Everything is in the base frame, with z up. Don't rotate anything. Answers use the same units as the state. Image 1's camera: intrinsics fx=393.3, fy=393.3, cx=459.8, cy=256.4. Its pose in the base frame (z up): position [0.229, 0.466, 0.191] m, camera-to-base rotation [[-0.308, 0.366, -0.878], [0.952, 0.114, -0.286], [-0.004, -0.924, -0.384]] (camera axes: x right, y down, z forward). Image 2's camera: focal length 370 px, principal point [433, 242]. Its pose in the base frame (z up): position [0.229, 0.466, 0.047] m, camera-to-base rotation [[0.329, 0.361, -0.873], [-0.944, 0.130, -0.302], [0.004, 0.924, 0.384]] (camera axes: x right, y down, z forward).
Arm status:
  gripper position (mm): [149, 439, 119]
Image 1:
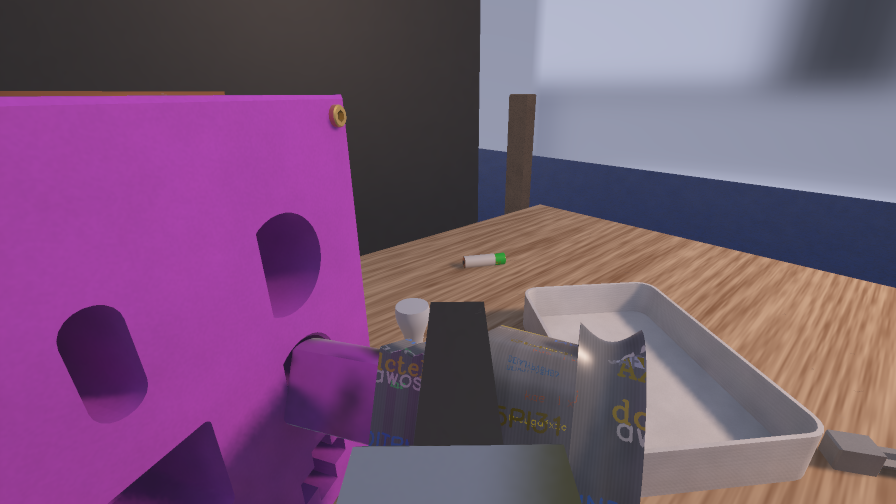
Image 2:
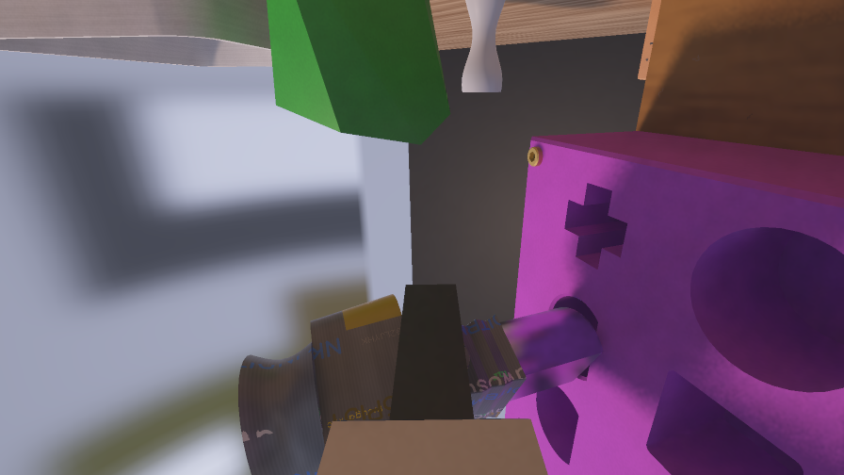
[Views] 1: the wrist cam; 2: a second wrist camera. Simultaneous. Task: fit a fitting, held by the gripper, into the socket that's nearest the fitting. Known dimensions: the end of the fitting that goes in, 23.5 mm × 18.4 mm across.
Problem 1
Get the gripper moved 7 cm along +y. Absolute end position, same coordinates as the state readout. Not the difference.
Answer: [149, 509, 119]
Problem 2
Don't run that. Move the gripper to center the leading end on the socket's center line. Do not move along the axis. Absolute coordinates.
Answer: [147, 439, 118]
